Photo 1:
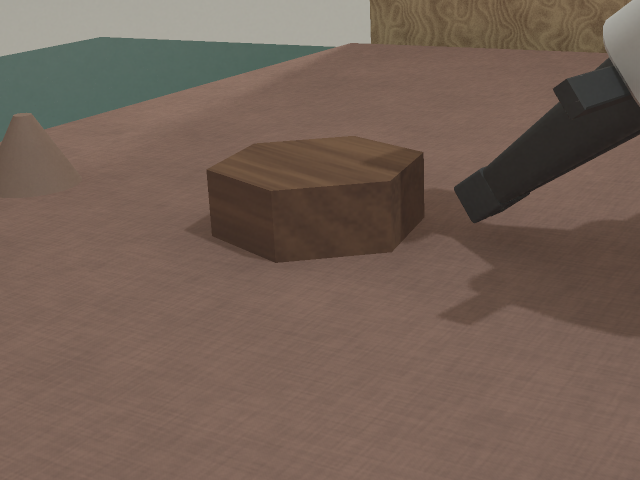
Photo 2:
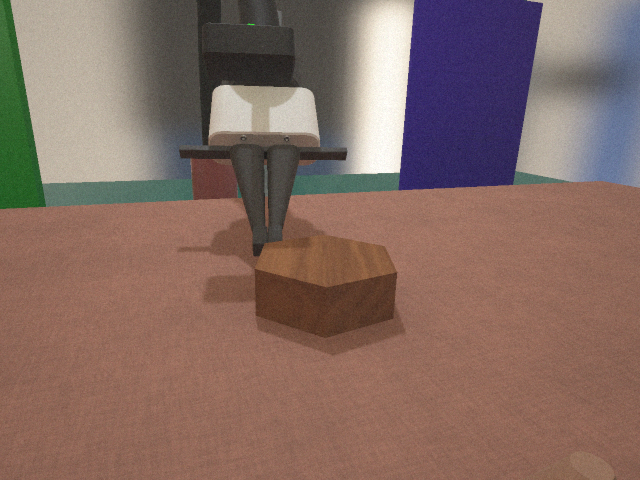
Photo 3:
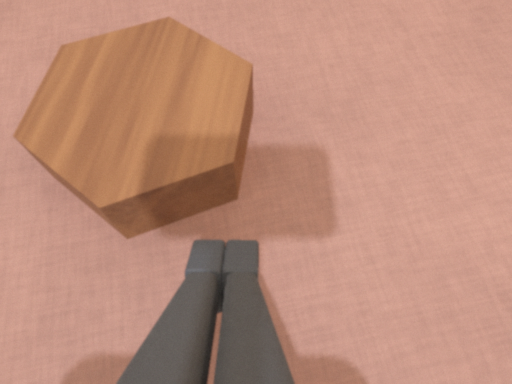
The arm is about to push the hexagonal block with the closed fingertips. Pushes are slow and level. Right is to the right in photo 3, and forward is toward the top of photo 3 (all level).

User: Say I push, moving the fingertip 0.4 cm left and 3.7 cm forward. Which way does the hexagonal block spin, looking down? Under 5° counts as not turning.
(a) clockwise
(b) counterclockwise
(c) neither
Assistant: b
